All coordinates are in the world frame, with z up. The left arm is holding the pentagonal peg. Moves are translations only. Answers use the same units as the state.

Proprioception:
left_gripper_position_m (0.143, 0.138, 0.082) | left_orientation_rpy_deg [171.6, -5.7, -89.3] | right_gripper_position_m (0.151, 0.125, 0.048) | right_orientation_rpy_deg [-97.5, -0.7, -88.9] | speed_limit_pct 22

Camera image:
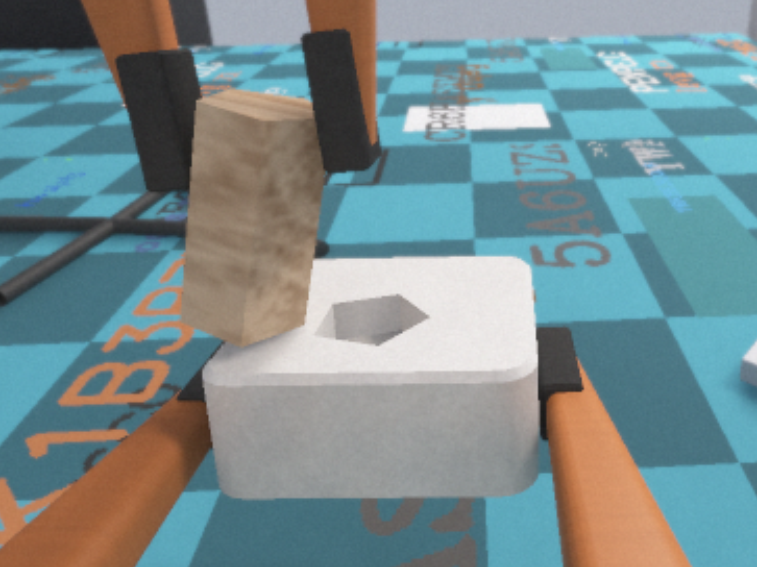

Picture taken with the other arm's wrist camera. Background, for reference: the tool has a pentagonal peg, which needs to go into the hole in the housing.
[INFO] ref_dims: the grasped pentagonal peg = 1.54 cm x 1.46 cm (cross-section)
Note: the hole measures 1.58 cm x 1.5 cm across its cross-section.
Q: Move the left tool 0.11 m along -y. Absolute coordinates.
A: (0.143, 0.028, 0.082)
